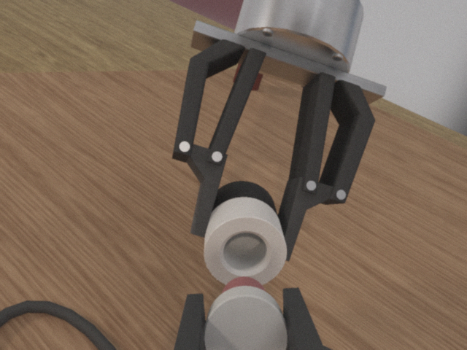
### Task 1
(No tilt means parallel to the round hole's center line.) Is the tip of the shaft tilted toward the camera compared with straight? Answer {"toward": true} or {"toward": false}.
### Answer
{"toward": false}
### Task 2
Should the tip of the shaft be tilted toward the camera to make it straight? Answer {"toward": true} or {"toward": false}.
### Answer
{"toward": true}
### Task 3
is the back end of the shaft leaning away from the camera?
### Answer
no
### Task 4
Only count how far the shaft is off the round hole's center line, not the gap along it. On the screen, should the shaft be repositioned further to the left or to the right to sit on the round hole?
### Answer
It should be repositioned further to the right.
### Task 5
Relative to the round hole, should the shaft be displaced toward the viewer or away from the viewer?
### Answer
Toward the viewer
